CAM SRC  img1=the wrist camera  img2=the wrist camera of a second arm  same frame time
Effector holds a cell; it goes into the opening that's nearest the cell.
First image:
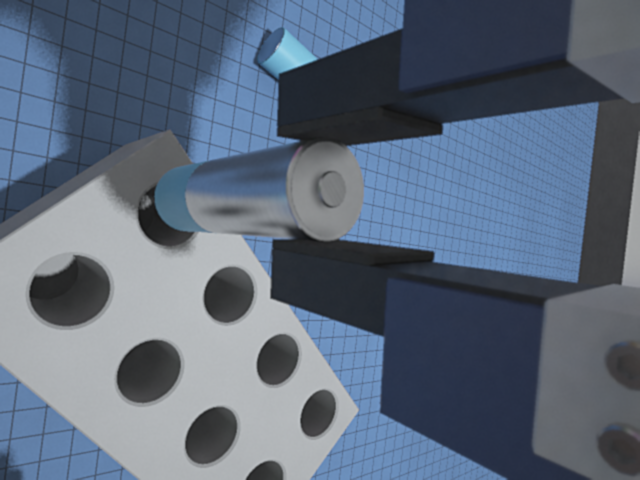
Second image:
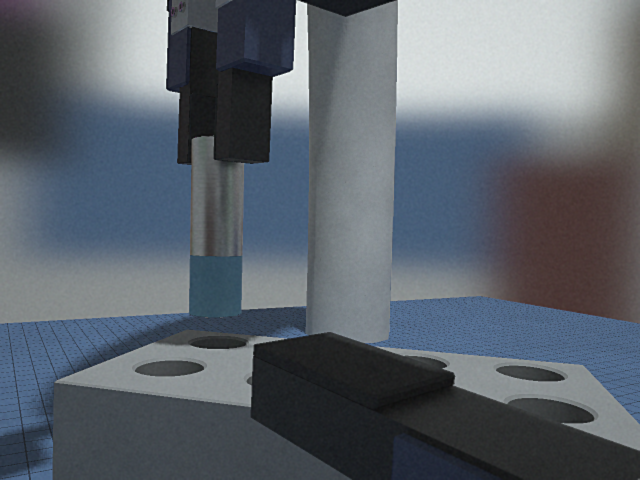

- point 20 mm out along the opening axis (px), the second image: (220, 291)
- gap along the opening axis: 10 mm
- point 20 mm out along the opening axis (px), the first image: (196, 216)
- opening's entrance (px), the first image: (171, 214)
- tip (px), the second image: (215, 313)
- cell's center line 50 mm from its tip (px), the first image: (273, 193)
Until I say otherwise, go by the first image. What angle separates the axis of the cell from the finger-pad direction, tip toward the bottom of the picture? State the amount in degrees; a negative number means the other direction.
2
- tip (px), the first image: (186, 198)
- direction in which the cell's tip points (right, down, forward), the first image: [-0.64, -0.05, 0.77]
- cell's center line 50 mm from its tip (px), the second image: (217, 190)
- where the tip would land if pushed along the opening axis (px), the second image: (214, 339)
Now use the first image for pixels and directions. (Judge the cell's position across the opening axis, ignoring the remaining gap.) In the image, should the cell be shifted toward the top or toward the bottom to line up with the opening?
Toward the bottom
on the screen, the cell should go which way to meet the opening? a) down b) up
a
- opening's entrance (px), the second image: (218, 342)
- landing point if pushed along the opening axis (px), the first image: (174, 199)
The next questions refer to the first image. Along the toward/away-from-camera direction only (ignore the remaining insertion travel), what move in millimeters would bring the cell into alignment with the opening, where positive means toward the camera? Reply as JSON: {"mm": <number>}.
{"mm": 1}
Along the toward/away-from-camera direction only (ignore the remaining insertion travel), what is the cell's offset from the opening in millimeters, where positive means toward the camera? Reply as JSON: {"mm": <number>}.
{"mm": -1}
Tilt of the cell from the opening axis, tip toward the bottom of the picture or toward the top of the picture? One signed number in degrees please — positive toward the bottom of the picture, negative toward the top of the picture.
1
